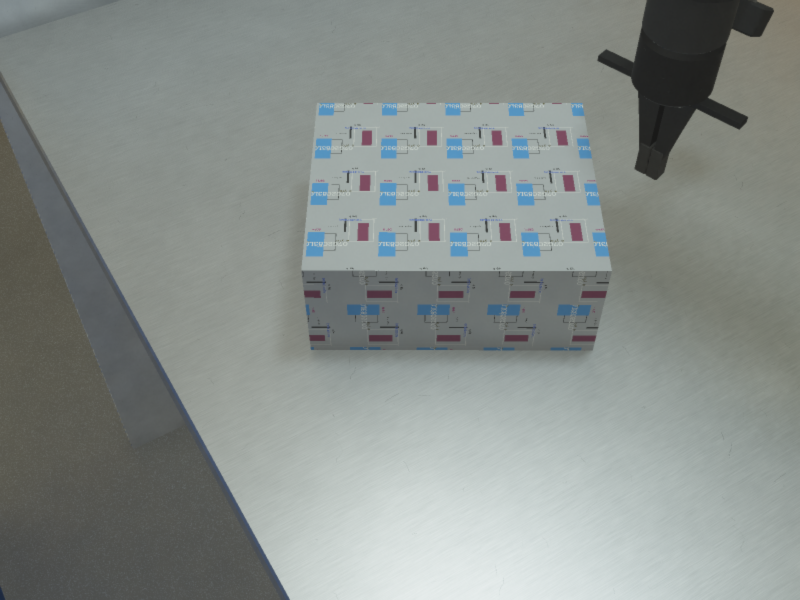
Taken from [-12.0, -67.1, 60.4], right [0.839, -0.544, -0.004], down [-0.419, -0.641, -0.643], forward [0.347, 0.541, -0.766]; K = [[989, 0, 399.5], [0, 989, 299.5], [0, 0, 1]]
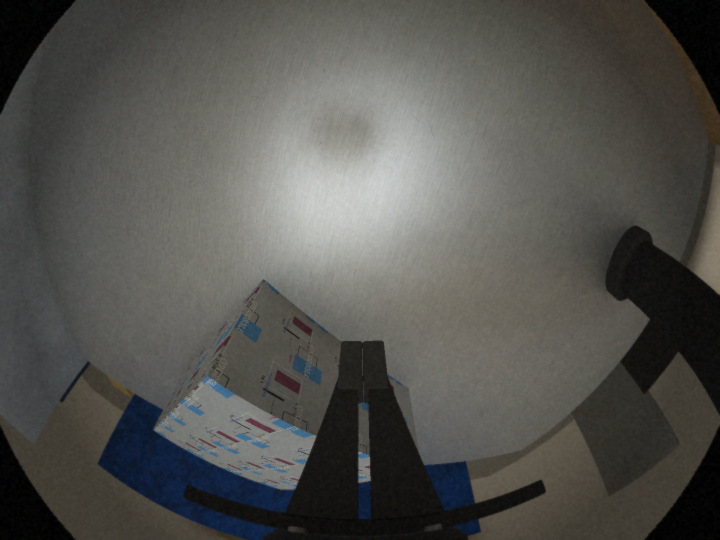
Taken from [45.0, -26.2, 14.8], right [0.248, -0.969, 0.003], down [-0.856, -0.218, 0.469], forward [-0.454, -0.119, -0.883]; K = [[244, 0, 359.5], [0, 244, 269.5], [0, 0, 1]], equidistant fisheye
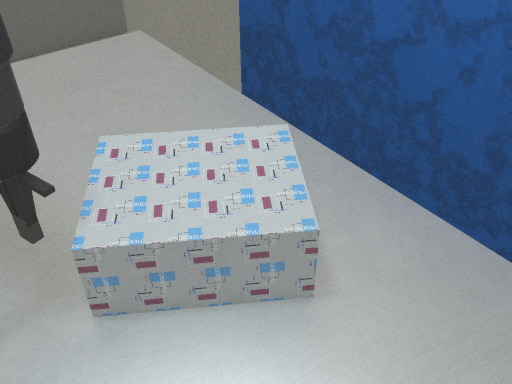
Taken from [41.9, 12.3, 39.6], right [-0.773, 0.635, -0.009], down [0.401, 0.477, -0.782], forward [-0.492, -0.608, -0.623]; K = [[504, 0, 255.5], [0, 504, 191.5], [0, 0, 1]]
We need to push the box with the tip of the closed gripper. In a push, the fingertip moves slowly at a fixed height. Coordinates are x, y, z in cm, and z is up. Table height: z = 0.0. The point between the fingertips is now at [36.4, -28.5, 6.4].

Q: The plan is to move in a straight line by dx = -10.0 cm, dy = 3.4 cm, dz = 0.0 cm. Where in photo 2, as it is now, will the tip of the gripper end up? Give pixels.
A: [287, 422]

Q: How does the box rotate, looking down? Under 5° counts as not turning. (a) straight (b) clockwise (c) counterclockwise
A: a

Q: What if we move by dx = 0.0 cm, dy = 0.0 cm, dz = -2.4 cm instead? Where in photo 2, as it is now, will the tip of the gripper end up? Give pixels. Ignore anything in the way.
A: [362, 319]

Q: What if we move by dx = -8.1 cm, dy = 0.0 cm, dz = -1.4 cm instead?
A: [335, 404]

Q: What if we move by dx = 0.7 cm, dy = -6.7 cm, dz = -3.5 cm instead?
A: [461, 317]

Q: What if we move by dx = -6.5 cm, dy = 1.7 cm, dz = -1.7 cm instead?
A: [315, 387]

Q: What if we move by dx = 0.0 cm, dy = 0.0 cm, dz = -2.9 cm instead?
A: [362, 313]

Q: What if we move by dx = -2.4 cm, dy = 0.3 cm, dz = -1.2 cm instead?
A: [346, 360]

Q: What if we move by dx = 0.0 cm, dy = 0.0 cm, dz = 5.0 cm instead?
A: [363, 443]

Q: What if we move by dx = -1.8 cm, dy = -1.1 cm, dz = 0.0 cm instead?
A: [374, 374]
